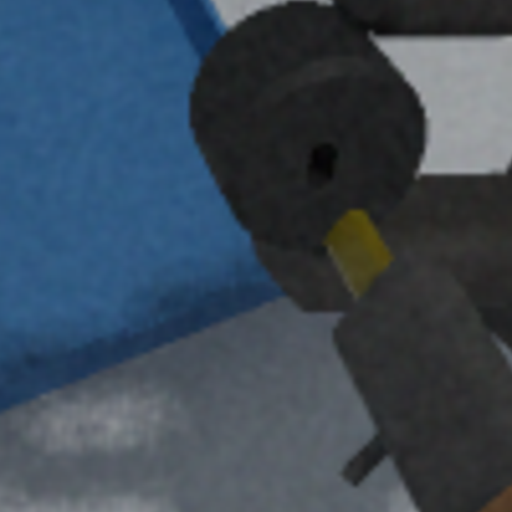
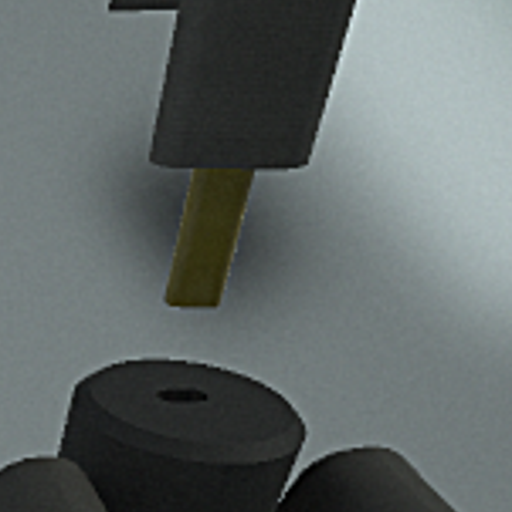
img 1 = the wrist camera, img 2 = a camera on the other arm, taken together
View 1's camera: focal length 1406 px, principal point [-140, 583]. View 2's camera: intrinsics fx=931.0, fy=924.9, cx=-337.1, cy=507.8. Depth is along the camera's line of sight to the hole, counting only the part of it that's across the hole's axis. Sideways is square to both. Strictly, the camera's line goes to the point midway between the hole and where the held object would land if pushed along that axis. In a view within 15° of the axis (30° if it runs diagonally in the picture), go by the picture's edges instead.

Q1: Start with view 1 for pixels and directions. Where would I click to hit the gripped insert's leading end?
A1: [345, 228]

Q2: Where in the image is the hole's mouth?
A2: [321, 166]

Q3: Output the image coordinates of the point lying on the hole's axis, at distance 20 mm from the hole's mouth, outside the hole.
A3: [375, 248]

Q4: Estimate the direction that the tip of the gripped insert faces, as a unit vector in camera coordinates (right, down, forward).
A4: [-0.05, -0.71, 0.71]

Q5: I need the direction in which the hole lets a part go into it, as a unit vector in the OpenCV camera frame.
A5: [-0.03, -0.65, 0.76]

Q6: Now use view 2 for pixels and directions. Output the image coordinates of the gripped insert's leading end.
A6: [191, 302]

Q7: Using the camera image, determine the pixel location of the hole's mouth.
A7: [182, 395]

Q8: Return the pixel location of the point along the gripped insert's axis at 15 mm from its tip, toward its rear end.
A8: [227, 154]

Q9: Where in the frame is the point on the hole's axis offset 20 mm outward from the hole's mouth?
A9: [239, 215]

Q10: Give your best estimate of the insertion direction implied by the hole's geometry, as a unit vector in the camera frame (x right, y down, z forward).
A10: [0.03, 0.83, 0.56]

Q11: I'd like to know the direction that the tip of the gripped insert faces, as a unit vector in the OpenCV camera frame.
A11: [0.10, 0.81, 0.58]

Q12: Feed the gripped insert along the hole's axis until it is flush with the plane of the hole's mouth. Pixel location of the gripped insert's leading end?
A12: [162, 397]

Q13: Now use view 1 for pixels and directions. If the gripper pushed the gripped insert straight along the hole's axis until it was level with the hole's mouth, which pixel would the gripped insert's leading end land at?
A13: [317, 184]

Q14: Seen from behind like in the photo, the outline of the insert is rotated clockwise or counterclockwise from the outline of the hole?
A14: clockwise

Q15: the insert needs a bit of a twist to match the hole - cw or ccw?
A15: ccw

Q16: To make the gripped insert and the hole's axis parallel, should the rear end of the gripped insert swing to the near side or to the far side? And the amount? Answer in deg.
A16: 4° to the near side

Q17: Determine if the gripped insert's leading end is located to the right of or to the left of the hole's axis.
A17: left

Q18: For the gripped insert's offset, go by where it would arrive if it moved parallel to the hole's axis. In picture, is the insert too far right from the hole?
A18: No

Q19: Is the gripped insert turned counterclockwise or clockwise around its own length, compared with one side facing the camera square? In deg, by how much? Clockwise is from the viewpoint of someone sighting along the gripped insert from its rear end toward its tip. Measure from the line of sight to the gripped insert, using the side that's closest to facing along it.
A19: Unclear from this view: probably between 21° counterclockwise and 51° counterclockwise. I'd look again from closer, or from another side.

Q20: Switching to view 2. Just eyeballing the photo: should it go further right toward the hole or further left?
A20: It should go further right.

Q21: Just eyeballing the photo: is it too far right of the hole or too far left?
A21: It's too far left.
